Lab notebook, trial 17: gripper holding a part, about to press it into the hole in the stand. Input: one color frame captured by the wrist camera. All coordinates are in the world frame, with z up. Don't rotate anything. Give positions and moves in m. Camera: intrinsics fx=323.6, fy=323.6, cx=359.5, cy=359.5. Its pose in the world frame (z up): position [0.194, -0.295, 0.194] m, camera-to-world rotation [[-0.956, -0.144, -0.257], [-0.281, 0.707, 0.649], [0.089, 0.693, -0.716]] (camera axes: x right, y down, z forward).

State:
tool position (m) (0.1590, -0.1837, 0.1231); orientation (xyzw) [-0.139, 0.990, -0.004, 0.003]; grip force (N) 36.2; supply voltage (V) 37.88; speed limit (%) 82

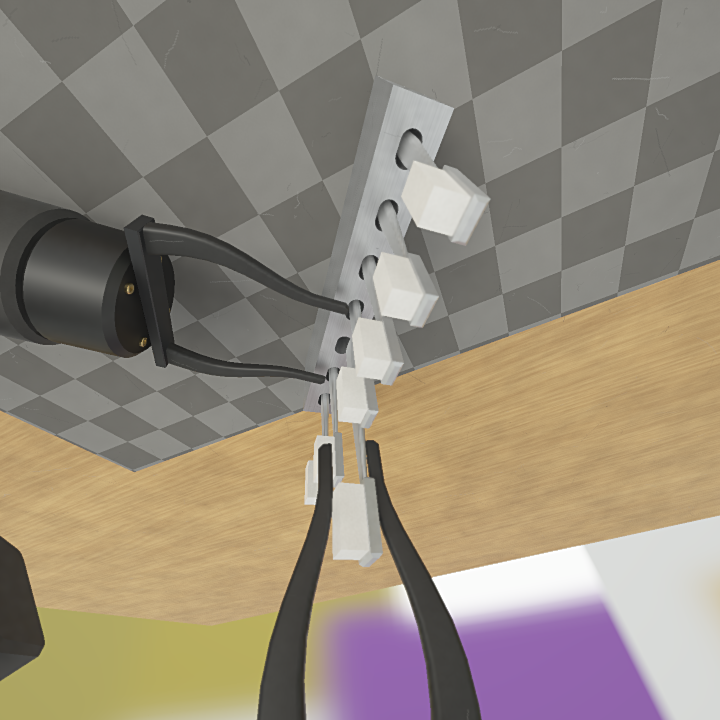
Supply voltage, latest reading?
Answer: 37.88 V
